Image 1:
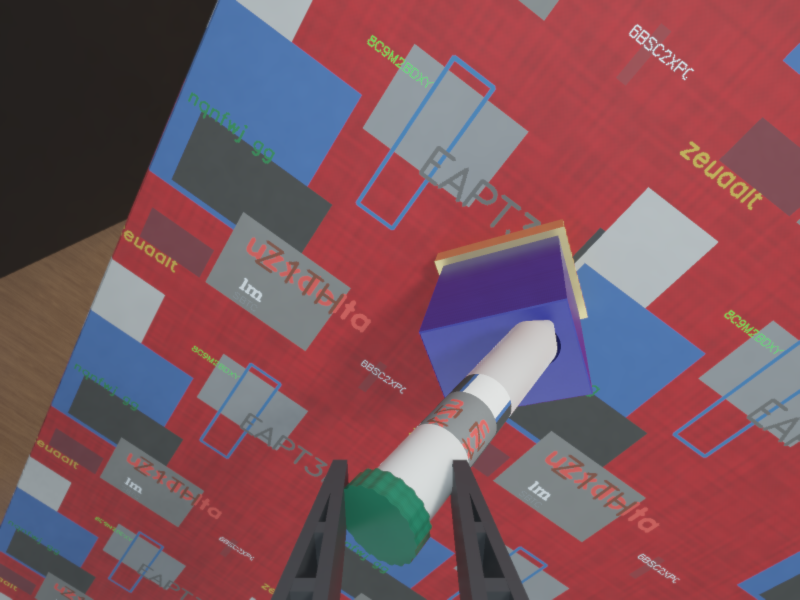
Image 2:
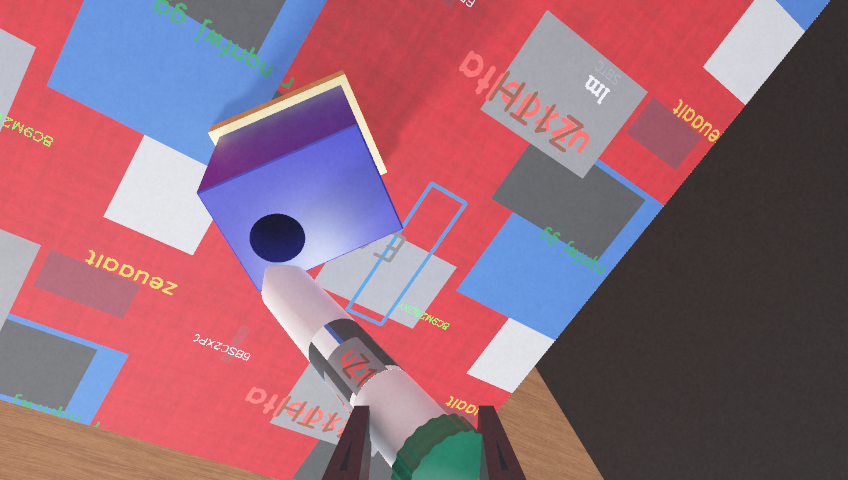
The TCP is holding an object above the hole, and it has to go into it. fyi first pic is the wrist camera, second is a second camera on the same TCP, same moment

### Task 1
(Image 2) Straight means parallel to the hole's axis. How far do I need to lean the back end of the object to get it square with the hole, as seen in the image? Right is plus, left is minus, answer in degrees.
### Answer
-21°
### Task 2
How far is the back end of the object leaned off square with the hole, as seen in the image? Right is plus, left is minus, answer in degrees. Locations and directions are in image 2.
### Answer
21°
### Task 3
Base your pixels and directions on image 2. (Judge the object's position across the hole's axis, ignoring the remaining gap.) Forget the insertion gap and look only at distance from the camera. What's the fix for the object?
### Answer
Move it toward the camera.
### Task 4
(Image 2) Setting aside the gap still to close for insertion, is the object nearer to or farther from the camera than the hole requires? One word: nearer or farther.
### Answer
farther
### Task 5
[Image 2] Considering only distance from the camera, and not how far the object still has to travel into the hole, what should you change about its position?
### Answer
Move it closer to the camera
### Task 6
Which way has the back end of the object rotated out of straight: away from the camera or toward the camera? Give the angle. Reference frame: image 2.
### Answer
Toward the camera, 4°
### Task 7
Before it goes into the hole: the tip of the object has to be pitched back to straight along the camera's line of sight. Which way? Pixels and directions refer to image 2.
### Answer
Toward the lens
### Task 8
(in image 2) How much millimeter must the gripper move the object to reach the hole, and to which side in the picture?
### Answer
1.8 mm to the right
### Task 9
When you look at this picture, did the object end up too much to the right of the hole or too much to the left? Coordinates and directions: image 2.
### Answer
left
